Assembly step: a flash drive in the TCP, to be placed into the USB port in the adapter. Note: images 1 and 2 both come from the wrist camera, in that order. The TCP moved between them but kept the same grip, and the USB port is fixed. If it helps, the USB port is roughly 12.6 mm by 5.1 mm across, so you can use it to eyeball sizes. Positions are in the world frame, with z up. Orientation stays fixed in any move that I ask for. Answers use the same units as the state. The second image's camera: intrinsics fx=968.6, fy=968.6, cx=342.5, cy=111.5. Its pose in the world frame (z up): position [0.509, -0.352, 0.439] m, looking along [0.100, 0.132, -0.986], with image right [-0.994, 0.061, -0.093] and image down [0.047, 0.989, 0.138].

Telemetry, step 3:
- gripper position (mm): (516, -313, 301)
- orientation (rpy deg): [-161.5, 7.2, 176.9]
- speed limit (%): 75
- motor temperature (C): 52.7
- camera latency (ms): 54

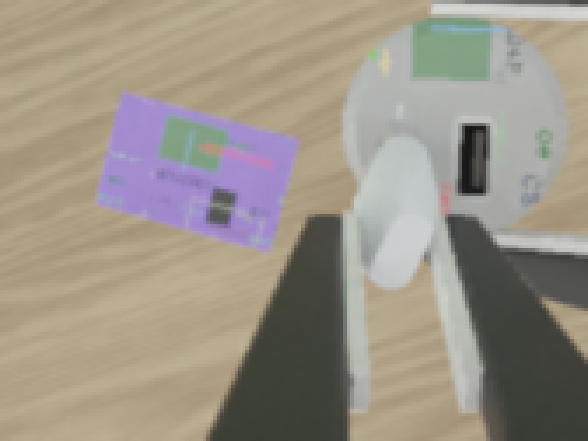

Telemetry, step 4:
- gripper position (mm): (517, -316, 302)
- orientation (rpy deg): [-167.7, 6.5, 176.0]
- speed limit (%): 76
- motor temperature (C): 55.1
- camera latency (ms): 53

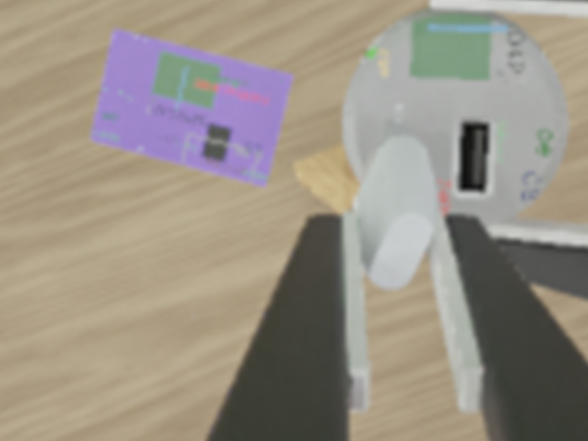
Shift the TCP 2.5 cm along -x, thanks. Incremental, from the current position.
(-25, 0, 0)

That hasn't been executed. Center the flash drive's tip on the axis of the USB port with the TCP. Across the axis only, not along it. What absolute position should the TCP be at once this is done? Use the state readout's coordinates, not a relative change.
(502, -314, 302)
